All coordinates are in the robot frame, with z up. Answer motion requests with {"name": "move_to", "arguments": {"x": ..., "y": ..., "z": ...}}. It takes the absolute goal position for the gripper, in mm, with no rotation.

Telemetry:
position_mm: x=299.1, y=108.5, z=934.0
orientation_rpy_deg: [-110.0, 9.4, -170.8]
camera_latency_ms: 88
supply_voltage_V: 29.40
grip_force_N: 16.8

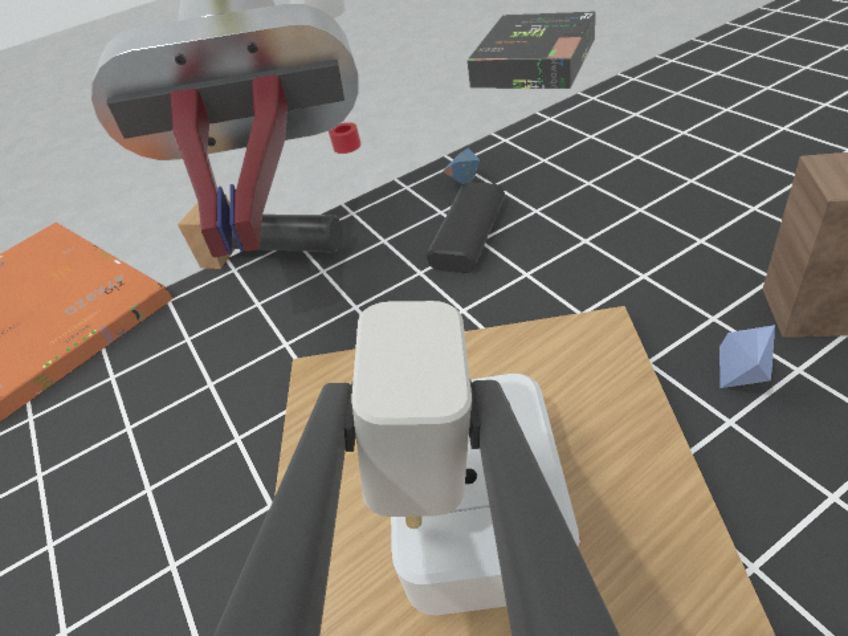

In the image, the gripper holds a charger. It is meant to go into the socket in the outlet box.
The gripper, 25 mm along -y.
{"name": "move_to", "arguments": {"x": 299.1, "y": 83.5, "z": 934.0}}
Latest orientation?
[-110.0, 9.4, -170.8]
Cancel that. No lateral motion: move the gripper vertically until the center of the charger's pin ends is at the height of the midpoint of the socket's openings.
{"name": "move_to", "arguments": {"x": 299.1, "y": 108.5, "z": 930.0}}
